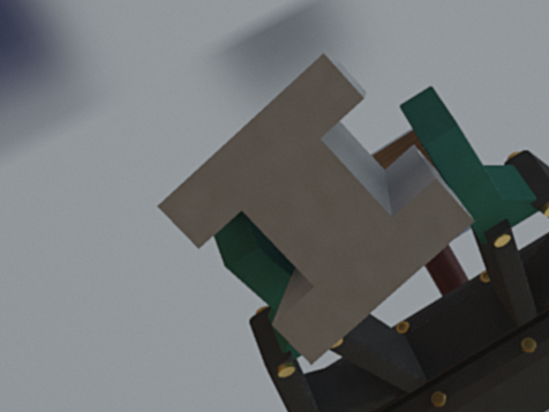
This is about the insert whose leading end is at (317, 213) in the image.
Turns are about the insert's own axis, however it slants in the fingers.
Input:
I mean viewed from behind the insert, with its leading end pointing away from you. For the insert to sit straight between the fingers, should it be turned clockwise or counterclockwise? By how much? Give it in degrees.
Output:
Counterclockwise, 10°
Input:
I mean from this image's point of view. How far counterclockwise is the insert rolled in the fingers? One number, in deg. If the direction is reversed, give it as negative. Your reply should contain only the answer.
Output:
10
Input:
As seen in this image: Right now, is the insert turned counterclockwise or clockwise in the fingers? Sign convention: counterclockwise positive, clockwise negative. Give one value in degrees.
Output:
10
